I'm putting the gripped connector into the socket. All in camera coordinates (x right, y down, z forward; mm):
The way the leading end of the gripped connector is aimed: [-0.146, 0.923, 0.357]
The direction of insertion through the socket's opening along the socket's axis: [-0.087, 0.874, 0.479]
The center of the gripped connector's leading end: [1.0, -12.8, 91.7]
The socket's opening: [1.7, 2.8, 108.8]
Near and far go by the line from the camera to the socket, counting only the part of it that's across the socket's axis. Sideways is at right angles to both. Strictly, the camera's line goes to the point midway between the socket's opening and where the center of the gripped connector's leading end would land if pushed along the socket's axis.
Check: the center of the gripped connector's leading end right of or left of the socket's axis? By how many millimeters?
Left, 2 mm

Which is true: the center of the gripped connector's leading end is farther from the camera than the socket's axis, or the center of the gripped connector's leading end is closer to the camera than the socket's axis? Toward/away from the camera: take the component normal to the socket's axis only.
Closer

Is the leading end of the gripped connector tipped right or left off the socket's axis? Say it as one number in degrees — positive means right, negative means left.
-3

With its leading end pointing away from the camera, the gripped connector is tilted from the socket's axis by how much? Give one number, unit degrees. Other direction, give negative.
-8
